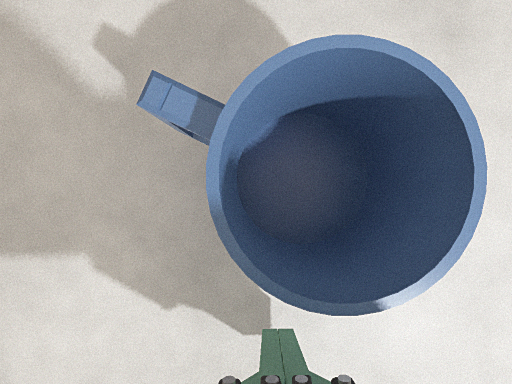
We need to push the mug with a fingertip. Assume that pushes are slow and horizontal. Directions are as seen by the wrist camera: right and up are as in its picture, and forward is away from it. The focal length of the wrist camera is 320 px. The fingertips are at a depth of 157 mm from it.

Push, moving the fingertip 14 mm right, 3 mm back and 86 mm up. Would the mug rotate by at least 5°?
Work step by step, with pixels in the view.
The push goes from (278, 348) to (307, 174).
In the view, it goes mostly up.
The center of mass is at (300, 172). Projected to the push's height, it's at (295, 173).
The push's line passes right of the center of mass.
Pushing up, right of the center of mass, turns it counterclockwise.
Answer: Yes
